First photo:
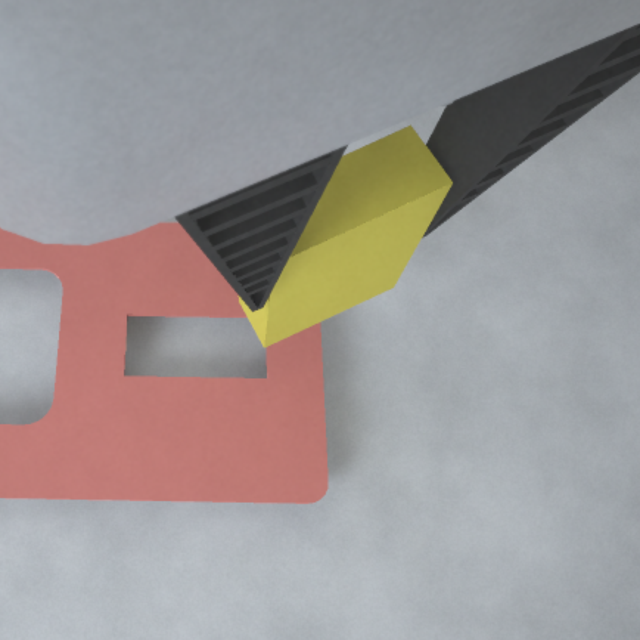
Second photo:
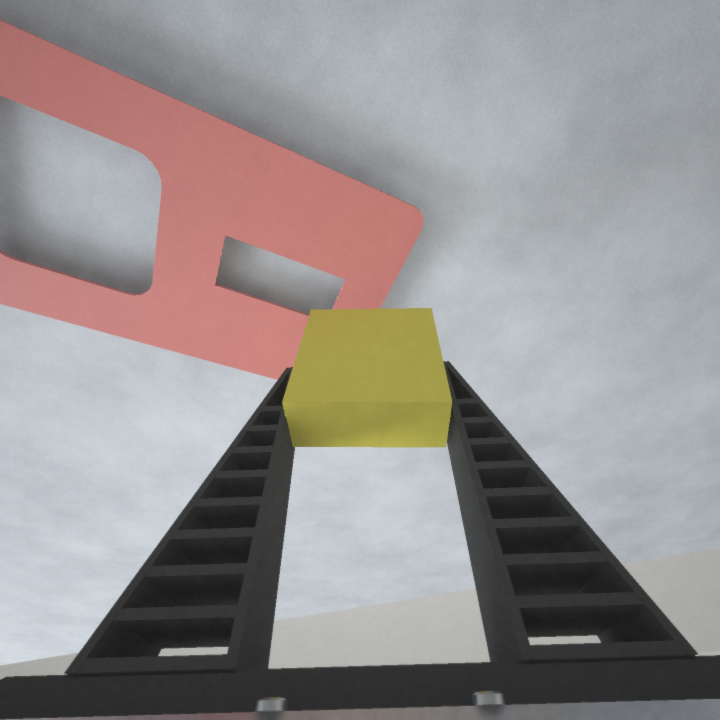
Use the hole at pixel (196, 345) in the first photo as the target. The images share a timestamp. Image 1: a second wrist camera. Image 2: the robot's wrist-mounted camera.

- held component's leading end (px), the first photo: (315,294)
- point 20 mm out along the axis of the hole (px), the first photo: (196,325)
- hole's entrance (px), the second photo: (280,282)
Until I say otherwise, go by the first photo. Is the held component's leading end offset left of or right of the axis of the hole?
right
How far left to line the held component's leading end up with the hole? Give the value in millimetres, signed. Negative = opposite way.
36.8
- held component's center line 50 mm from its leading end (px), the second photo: (367,415)
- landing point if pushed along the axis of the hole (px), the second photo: (368,295)
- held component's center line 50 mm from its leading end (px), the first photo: (341,203)
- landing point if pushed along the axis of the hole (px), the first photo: (299,326)
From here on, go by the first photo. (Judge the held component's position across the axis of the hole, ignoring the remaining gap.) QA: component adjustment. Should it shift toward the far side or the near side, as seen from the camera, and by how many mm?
Near side, 18.7 mm
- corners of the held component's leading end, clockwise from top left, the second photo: (310,309), (431,307), (428,347), (316,348)
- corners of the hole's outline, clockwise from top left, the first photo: (127,314), (266,316), (267,378), (123,375)
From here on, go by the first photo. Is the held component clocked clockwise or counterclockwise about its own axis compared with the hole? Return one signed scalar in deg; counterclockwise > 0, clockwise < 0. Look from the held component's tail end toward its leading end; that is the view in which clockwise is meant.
26
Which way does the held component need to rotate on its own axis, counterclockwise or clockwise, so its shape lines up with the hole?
clockwise
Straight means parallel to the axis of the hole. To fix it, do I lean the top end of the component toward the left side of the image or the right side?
Right side
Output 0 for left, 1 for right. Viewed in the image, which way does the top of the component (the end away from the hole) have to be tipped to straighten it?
1
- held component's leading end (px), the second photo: (371,329)
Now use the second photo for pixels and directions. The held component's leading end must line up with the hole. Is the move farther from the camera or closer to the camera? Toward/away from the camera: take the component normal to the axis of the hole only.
closer
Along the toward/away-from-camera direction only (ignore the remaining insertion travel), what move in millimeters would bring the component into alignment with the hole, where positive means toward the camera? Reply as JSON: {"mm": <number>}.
{"mm": 2.4}
